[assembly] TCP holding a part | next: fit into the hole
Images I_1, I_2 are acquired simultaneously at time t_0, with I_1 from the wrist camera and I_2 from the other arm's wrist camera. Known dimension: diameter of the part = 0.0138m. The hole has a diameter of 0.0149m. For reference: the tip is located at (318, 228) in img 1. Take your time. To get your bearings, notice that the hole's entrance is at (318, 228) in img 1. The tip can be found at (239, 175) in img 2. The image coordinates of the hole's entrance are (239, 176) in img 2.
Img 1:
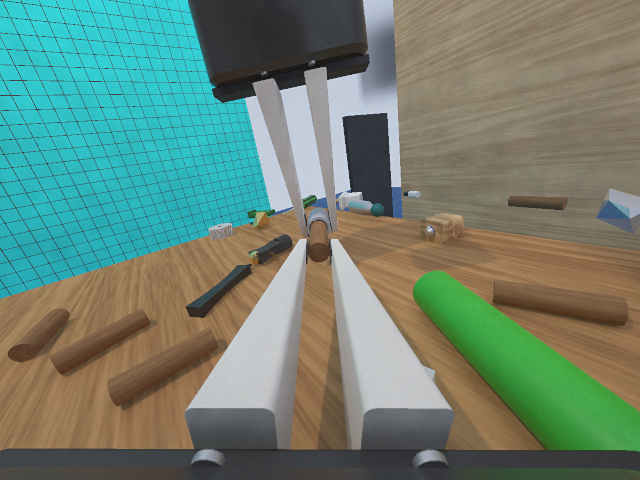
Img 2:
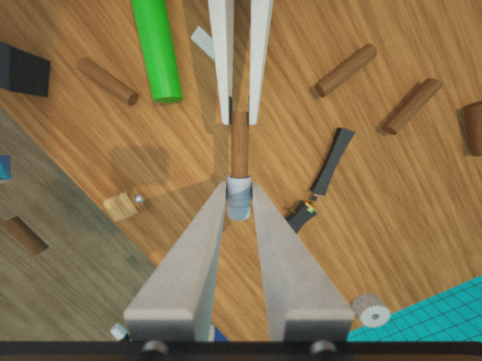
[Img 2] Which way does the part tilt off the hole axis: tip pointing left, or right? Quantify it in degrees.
0°
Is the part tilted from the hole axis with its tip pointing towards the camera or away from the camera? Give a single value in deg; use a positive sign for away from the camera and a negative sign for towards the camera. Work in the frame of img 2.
0
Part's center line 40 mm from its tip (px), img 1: (318, 247)
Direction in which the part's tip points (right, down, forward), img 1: [0.00, -0.34, 0.94]
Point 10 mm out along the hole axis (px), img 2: (239, 164)
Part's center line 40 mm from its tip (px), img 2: (240, 125)
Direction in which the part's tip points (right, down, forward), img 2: [-0.02, 0.97, 0.26]
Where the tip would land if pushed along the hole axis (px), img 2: (239, 176)
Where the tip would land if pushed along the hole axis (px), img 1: (318, 228)
